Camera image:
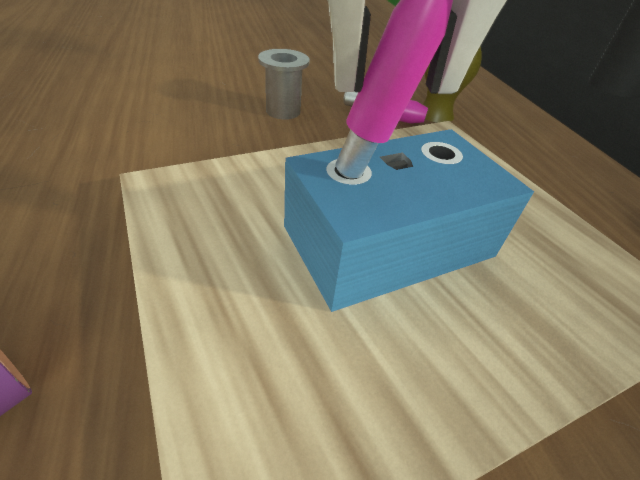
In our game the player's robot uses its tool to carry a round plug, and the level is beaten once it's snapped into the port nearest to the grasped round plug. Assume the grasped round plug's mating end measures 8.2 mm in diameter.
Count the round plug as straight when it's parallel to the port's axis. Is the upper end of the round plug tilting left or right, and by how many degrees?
Right, 15 degrees
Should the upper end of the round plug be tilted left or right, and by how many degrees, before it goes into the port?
Left, 15 degrees
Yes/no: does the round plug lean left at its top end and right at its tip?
no
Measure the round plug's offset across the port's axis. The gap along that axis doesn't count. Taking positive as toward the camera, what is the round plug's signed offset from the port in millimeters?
+2.0 mm
